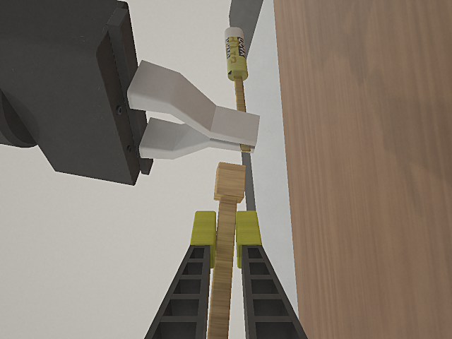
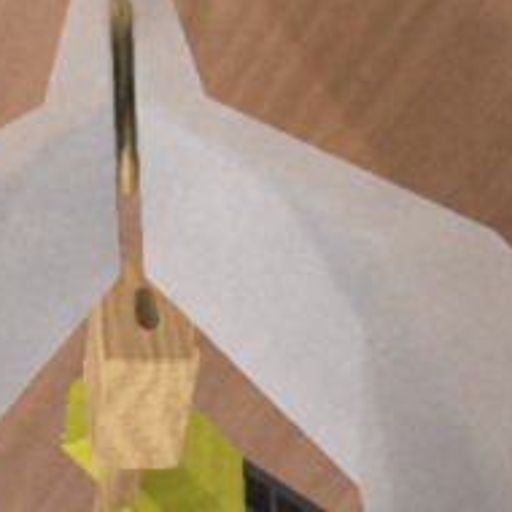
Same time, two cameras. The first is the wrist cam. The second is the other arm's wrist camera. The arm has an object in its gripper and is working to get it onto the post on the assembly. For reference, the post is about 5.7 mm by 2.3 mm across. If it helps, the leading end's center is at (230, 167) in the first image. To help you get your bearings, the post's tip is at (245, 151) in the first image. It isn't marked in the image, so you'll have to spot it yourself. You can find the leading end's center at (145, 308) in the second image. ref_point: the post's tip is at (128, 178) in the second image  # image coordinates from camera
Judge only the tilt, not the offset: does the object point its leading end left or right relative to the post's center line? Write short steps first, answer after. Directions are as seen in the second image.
Leading end at (145, 308)
30 mm back along its center line: (118, 479)
If it were straight, that would be at (150, 453)
The difference has a component of 33.2 px left
At about 7.48 px/mm, that's 33.2 / 7.48 = 4.4 mm
Its back end leans asin(4.4 / 30) = 8° that way, so its leading end points right
Answer: Right

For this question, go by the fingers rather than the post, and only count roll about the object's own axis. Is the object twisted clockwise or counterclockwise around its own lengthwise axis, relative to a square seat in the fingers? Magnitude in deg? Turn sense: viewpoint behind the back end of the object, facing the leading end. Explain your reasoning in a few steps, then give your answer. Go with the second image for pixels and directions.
Across its leading end, its midline runs from (100, 308) to (190, 308)
Square in the fingers, that would run from (100, 301) to (190, 314)
So it's rolled about 10° clockwise
Answer: Clockwise, 10°

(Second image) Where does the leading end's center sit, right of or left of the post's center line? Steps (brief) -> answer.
Leading end at (145, 308), post at (128, 178)
Gap along the axis ≈ 11.7 mm
Pushed straight on, it lands at (143, 240)
Its miss has a component of 13.0 px right
Scale that way ≈ 8.43 px/mm
Offset = 13.0 / 8.43 = 1.5 mm
Answer: Right

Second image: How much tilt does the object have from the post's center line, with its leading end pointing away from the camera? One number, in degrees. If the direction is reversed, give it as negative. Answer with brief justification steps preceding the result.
Leading end at (145, 308)
30 mm back along its center line: (118, 479)
If it were straight, that would be at (150, 453)
The difference has a component of 27.5 px toward the camera
At about 8.04 px/mm, that's 27.5 / 8.04 = 3.4 mm
Its back end leans asin(3.4 / 30) = 7° that way, so its leading end points away from the camera
Answer: +7

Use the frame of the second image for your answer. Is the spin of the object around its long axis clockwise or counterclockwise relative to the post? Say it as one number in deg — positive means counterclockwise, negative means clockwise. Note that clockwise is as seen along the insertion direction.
-4

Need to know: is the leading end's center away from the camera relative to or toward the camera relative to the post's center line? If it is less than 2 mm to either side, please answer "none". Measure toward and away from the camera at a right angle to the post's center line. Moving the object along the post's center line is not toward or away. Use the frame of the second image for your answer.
Toward
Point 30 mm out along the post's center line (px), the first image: (250, 199)
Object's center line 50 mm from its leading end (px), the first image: (223, 264)
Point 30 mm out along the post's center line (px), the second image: (134, 334)
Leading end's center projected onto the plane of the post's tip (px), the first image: (229, 149)

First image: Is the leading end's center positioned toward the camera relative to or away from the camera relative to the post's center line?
Toward

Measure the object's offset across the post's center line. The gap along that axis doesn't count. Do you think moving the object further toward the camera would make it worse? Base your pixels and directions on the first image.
Yes
